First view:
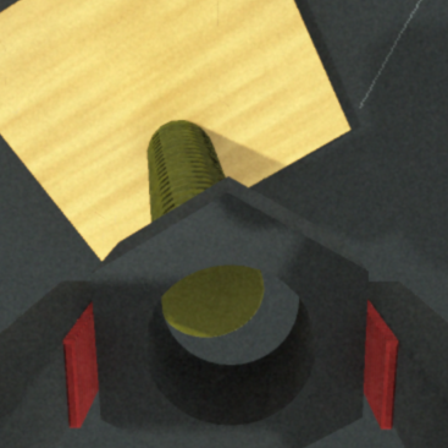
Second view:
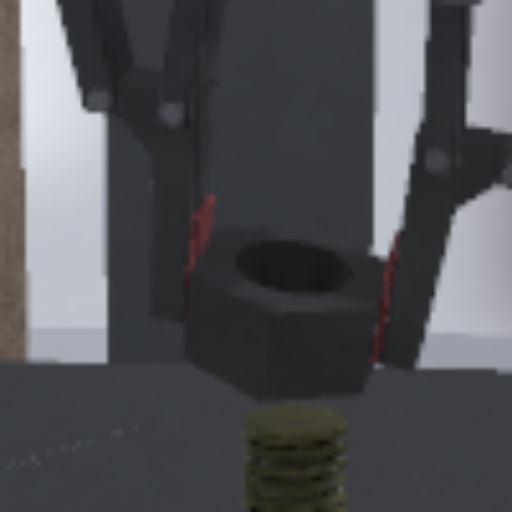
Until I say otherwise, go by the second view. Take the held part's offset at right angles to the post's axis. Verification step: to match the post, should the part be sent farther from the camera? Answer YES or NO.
YES

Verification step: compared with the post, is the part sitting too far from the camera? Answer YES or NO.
NO

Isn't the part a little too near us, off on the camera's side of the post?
Yes

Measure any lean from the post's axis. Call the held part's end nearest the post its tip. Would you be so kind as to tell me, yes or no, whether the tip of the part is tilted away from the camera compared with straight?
Yes

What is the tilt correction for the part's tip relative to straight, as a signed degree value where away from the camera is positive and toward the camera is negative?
-17°

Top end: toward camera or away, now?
toward

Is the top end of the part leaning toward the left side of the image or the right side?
Right side

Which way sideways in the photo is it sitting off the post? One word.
left

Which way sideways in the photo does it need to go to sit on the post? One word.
right

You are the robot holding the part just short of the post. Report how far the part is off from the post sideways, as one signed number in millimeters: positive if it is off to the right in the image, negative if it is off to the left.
-3 mm
